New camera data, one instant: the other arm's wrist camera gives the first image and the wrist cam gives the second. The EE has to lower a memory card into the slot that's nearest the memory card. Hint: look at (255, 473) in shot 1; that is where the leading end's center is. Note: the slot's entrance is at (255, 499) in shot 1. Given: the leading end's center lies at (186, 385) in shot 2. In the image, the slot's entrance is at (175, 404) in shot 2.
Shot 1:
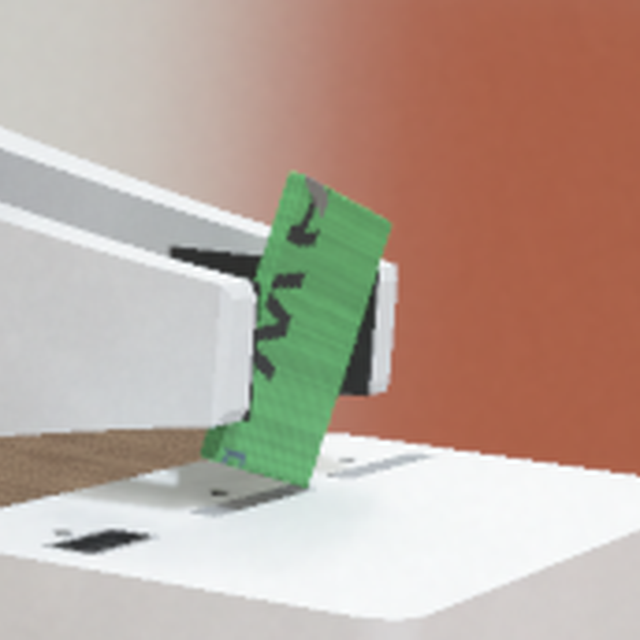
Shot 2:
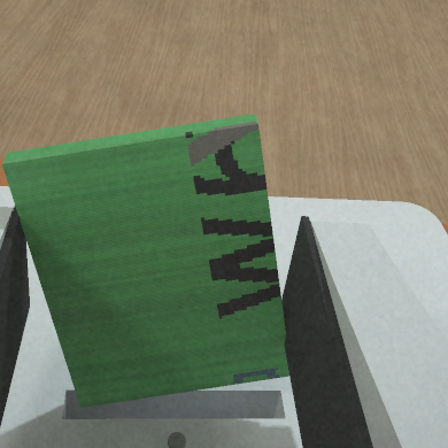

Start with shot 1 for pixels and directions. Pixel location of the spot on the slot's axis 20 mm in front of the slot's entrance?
(268, 321)

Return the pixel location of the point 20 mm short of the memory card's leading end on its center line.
(309, 301)

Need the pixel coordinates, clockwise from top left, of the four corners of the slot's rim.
(186, 512), (292, 483), (320, 488), (215, 517)

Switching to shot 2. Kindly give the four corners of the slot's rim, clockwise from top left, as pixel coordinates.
(65, 390), (280, 390), (285, 418), (61, 419)

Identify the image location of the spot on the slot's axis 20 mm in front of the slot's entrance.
(191, 282)

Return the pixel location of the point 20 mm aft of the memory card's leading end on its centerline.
(153, 242)

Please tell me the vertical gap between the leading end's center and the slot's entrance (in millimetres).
3.1

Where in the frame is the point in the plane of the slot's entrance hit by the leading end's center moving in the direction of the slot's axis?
(183, 402)

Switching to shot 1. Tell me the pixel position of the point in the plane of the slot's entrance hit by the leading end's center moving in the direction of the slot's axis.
(253, 501)

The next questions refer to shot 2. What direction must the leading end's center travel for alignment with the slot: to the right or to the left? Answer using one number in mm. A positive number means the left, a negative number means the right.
0.9

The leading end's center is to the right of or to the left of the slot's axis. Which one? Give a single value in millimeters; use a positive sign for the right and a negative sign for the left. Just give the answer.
0.9

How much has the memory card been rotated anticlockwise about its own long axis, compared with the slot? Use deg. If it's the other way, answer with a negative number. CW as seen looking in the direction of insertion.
-0.9

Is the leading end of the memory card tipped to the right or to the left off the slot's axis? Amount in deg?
15.1° right

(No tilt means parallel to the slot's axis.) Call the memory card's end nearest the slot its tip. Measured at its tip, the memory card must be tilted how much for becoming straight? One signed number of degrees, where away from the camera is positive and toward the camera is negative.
+6.1°

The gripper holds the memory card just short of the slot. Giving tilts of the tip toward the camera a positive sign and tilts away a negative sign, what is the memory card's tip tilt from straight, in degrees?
+6.1°

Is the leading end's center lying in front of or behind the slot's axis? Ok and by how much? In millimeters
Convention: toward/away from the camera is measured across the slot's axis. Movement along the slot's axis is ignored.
0.3 mm behind
